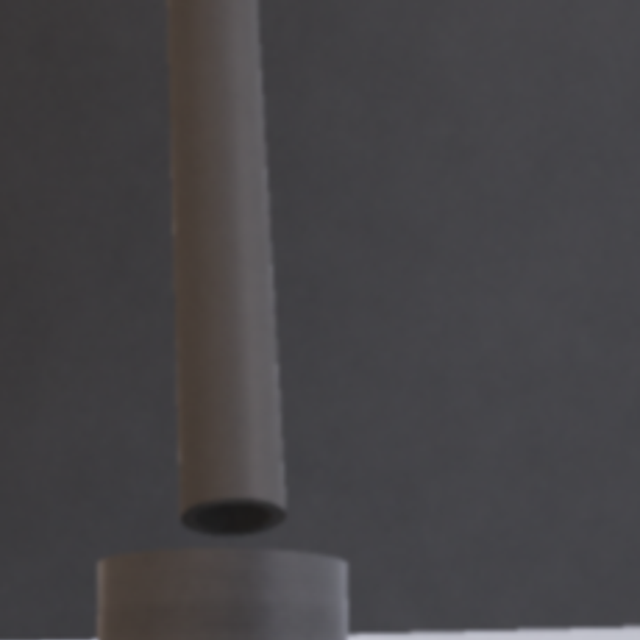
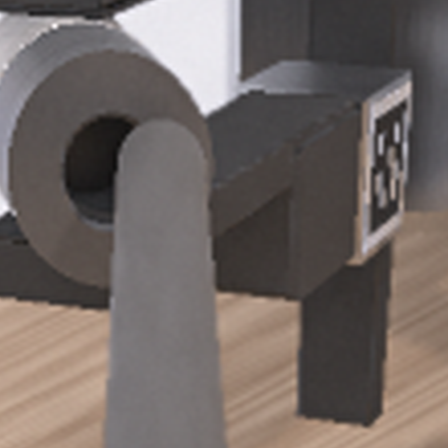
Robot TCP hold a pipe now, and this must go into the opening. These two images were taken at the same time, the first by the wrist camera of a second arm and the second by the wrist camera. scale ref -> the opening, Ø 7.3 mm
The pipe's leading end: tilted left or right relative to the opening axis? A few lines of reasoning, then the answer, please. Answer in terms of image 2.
Leading end at (161, 169)
30 mm back along its center line: (163, 311)
If it were straight, that would be at (262, 286)
The difference has a component of 96.5 px left
At about 15.72 px/mm, that's 96.5 / 15.72 = 6.1 mm
Its rear end leans asin(6.1 / 30) = 12° that way, so its leading end points right
Answer: Right
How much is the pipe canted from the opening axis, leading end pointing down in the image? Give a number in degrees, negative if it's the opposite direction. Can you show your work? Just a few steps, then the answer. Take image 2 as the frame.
Leading end at (161, 169)
30 mm back along its center line: (163, 311)
If it were straight, that would be at (262, 286)
The difference has a component of 21.4 px down in the image
At about 17.38 px/mm, that's 21.4 / 17.38 = 1.2 mm
Its rear end leans asin(1.2 / 30) = 2° that way, so its leading end points up in the image
Answer: -2
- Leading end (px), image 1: (233, 517)
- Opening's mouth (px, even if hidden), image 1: (222, 565)
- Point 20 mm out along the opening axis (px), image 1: (224, 269)
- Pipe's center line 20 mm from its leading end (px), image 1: (222, 243)
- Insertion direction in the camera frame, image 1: [-0.01, 0.98, -0.19]
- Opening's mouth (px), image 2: (111, 173)
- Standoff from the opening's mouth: 2.6 mm
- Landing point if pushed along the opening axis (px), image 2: (154, 161)
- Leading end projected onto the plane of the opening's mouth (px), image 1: (232, 558)
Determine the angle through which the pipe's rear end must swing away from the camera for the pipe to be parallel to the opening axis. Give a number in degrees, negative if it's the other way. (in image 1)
-12
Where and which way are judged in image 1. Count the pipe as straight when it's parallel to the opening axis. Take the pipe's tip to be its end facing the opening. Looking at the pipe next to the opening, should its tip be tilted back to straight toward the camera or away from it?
Its tip should be tilted back away from the camera.
